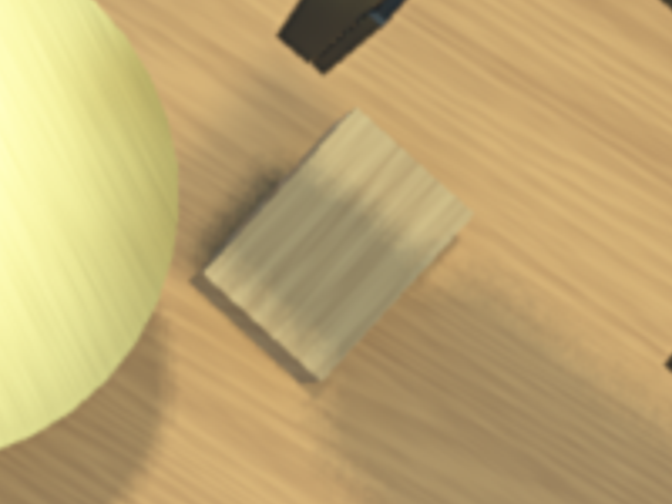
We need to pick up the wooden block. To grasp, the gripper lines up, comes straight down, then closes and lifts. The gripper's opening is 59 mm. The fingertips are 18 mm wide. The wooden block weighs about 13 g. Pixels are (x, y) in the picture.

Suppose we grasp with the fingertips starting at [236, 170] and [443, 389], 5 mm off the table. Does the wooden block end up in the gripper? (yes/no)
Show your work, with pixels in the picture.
Way in: clear.
The fingers overlap it by 12 mm from their tips.
Width at the pads: 29 mm
Once gripped, the pads press on it head-on.
Weight: about 13 g
Center of mass: [328, 248], 2 mm horizontally from the middle of where it's gripped
The pads can hold that.
Answer: yes
